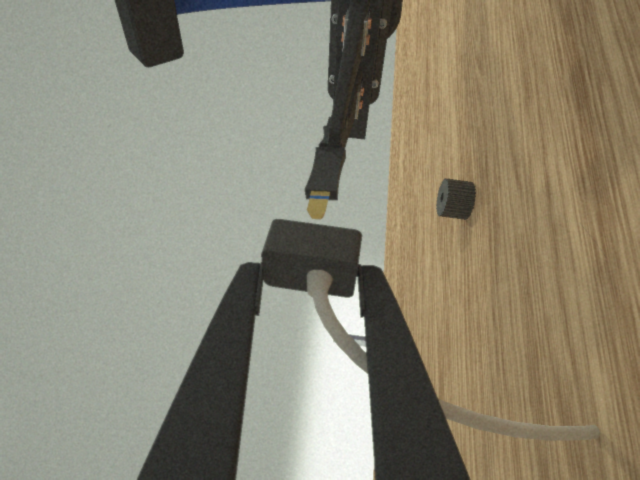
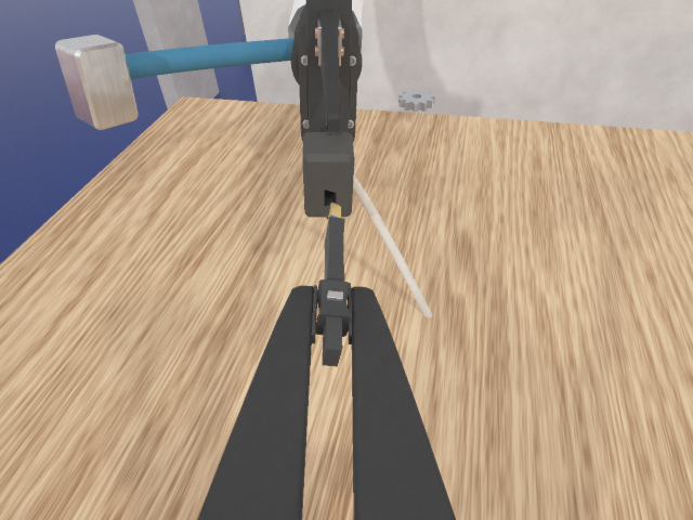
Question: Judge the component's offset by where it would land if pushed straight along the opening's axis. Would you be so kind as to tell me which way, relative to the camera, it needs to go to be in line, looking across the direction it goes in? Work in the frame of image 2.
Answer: Away from the camera
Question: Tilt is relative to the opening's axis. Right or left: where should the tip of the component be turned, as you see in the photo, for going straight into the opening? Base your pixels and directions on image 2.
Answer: left
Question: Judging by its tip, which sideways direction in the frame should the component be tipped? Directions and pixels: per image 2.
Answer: Left
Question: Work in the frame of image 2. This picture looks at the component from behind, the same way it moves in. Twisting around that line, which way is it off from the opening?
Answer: Clockwise.
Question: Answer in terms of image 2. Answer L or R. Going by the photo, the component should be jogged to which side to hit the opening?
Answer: L
